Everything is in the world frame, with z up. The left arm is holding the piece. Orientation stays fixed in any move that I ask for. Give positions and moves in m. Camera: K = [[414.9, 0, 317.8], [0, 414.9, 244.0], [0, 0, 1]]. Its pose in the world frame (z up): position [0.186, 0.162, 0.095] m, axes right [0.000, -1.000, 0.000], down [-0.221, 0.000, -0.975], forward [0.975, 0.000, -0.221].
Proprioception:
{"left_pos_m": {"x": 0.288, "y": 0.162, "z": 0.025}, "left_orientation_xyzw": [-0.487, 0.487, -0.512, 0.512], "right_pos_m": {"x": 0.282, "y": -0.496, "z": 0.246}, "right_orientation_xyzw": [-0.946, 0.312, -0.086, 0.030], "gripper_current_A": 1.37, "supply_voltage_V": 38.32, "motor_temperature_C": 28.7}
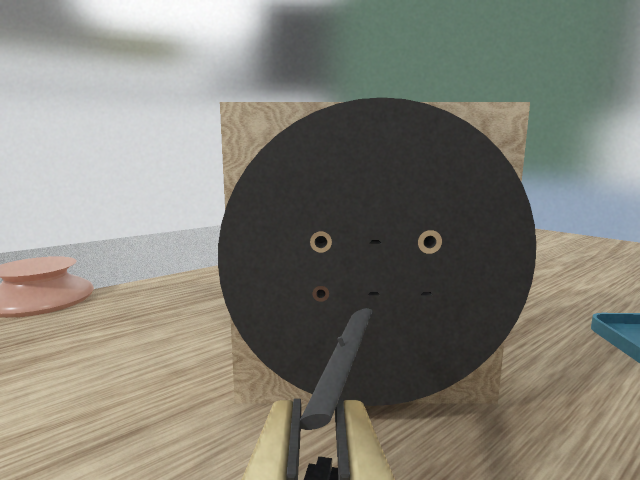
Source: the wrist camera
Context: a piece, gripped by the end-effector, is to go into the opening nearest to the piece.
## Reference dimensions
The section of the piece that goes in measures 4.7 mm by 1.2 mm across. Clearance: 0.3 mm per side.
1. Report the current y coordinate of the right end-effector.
-0.496
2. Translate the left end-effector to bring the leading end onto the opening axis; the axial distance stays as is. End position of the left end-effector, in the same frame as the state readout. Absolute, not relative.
{"x": 0.288, "y": 0.155, "z": 0.026}
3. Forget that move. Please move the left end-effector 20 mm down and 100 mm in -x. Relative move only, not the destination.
{"x": -0.100, "y": 0.000, "z": -0.020}
